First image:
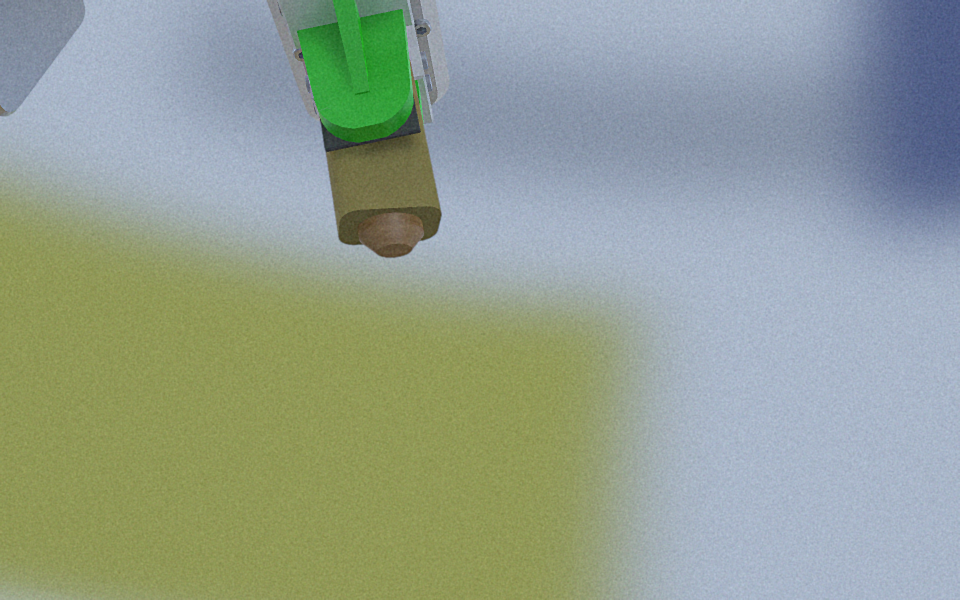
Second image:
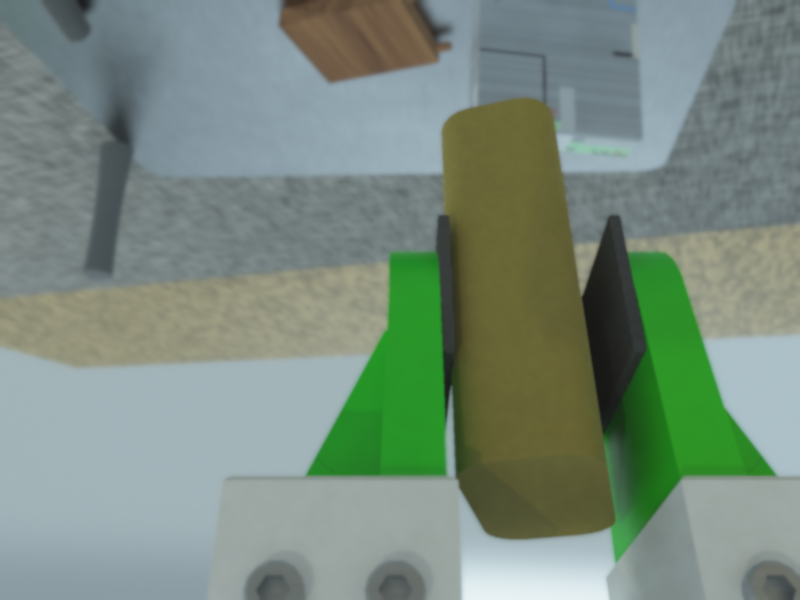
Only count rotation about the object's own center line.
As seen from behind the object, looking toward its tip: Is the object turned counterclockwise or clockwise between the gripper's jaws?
counterclockwise
